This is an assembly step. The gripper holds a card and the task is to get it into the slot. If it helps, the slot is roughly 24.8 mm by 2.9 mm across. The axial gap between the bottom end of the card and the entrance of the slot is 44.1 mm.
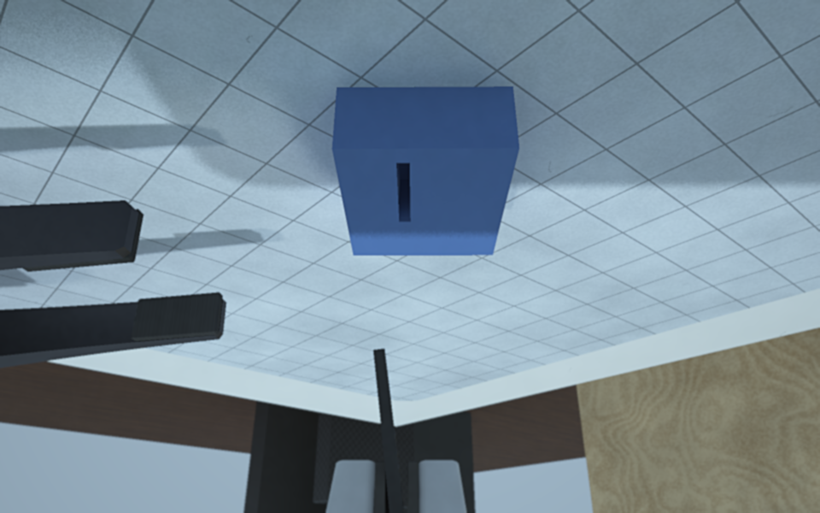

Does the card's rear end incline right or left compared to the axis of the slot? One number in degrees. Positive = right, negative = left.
7.3
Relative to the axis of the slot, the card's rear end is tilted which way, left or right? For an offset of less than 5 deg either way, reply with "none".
right
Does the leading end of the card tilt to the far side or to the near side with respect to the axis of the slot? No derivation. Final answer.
far side
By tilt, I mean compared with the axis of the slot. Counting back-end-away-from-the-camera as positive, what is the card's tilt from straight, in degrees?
-3.8 degrees
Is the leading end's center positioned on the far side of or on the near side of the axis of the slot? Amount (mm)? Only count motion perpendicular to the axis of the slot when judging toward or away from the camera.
5.6 mm to the near side
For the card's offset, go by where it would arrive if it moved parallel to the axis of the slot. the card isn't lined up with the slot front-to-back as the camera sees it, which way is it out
forward, toward the camera
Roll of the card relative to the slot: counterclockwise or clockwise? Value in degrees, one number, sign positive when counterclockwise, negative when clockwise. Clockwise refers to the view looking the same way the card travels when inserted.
0.0
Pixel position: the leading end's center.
(382, 372)
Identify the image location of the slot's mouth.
(404, 194)
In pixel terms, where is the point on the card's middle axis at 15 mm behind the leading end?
(391, 451)
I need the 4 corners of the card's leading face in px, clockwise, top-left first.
(372, 349), (384, 347), (390, 391), (380, 392)
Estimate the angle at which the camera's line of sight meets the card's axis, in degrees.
69.8
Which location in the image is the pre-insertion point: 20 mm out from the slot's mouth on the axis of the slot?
(403, 271)
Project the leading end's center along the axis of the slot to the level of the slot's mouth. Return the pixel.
(386, 180)
